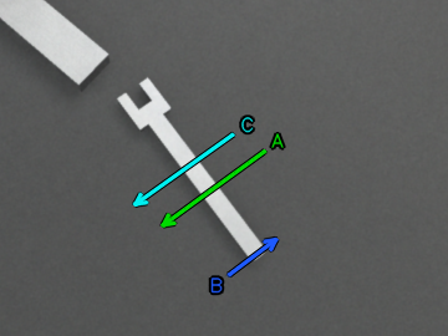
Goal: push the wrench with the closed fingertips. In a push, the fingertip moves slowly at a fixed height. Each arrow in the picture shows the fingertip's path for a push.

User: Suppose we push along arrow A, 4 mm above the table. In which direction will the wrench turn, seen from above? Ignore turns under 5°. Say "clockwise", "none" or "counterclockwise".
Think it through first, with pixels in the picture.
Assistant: The push goes from [264, 151] to [163, 224].
In the picture, it goes mostly left.
The center of mass is at [187, 162].
The push's line passes below the center of mass.
Pushing left, below the center of mass, turns it clockwise.
Answer: clockwise
